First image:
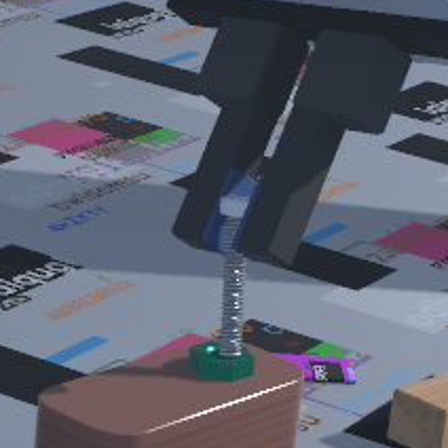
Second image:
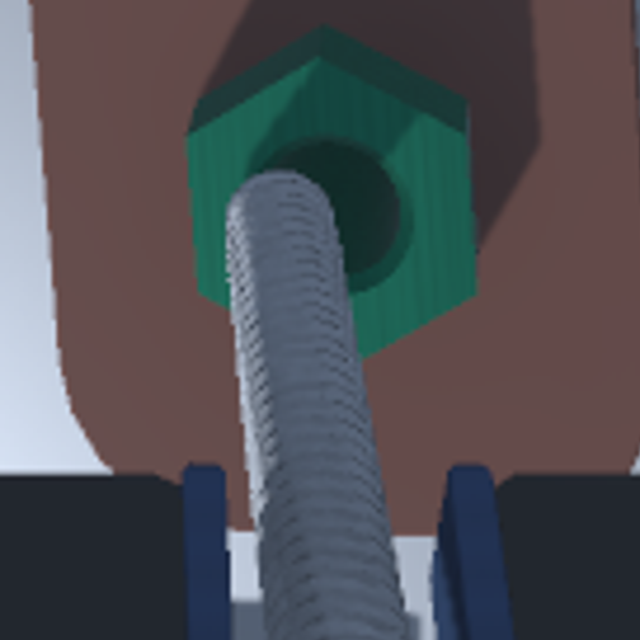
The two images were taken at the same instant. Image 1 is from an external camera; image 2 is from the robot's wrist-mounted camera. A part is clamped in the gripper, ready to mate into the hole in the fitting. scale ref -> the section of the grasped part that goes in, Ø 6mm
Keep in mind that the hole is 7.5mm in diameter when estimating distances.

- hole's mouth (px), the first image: (222, 352)
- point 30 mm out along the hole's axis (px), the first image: (234, 244)
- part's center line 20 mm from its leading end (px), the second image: (313, 464)

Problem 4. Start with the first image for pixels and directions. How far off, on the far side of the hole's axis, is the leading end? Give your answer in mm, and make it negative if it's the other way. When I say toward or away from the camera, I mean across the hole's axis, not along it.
-1.8

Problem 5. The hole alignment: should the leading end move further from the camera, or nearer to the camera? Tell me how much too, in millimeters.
1.8 mm further

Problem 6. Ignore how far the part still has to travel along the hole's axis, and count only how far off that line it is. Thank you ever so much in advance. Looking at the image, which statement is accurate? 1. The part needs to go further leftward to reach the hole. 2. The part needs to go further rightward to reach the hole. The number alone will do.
1

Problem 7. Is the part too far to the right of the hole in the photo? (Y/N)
Y
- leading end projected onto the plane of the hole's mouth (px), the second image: (279, 212)

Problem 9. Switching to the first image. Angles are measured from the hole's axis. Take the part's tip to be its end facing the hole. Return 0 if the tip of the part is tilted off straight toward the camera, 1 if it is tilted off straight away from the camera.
0

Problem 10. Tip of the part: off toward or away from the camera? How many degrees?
Toward, 10°
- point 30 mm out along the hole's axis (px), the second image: (281, 553)
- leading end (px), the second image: (278, 218)

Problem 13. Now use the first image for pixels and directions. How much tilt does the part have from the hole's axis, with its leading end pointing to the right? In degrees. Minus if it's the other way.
3

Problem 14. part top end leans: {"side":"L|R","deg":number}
{"side":"L","deg":3}
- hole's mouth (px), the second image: (330, 215)
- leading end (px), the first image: (230, 354)
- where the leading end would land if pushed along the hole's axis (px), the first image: (229, 356)
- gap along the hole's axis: 0.7 mm
